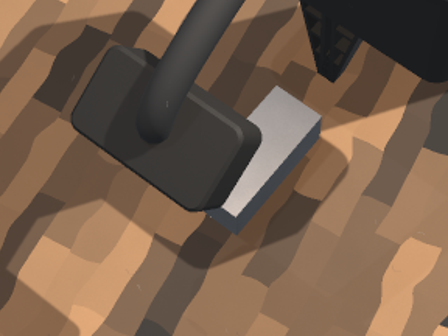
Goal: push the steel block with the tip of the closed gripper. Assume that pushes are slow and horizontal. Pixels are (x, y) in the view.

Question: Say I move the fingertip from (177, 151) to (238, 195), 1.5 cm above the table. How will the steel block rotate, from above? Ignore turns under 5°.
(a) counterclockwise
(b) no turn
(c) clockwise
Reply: a

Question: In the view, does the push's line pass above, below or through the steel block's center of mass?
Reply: Below it

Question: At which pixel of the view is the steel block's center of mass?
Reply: (256, 159)

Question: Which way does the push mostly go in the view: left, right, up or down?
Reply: right
